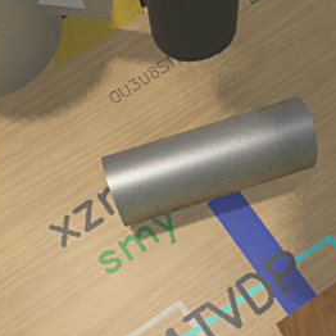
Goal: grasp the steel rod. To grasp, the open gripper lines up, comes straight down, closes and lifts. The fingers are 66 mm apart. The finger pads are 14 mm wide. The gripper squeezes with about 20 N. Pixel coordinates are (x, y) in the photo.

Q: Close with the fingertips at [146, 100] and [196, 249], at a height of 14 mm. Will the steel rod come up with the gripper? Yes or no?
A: Yes
